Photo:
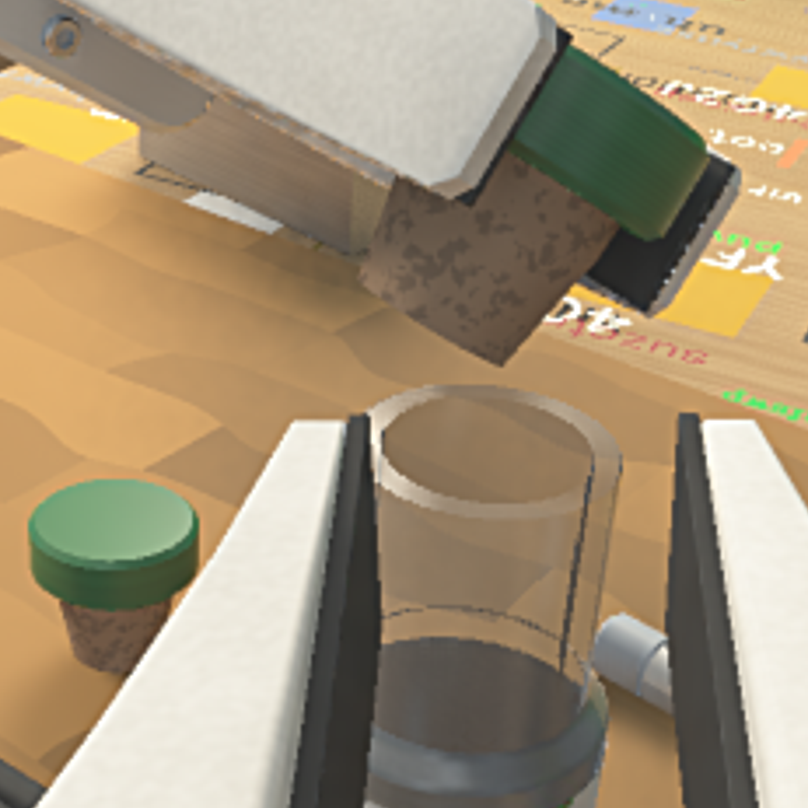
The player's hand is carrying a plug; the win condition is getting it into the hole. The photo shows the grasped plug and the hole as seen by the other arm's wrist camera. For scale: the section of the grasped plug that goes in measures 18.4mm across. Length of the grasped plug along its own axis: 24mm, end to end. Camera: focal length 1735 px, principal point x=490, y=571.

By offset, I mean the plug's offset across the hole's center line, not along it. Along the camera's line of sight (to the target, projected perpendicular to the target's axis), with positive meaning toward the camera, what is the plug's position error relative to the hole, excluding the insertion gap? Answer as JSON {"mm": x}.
{"mm": -3}

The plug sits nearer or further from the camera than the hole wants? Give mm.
Further, 3 mm.

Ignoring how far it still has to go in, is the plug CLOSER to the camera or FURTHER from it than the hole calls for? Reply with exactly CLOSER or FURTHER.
FURTHER

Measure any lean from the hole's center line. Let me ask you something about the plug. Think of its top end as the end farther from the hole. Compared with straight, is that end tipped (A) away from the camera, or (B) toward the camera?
A

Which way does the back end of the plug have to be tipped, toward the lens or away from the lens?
Toward the lens

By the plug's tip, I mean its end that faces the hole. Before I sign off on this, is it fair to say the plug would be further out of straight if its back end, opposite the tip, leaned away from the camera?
Yes

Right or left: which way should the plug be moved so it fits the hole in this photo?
right

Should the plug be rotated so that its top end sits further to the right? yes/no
no

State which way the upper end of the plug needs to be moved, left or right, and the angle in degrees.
Left, 25 degrees
